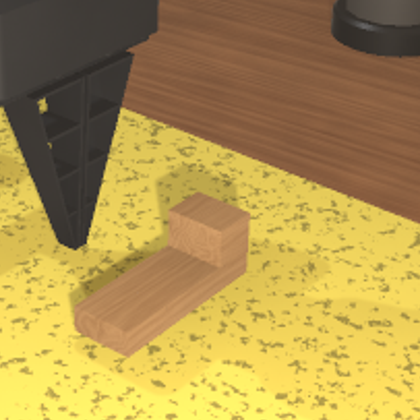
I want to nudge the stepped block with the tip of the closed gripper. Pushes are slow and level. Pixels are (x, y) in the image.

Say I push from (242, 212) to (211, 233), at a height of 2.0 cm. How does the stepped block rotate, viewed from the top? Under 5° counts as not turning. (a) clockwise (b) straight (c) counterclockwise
b
